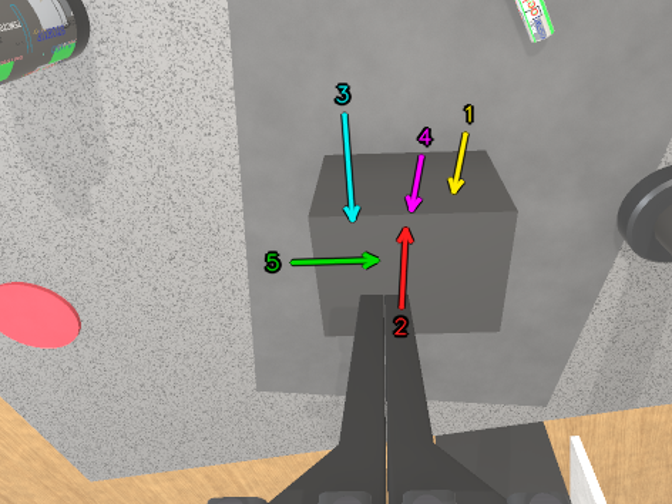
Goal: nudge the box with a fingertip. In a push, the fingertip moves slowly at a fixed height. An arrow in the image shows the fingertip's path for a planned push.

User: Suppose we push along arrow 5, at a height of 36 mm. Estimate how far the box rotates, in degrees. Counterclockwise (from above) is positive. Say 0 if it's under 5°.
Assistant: 14
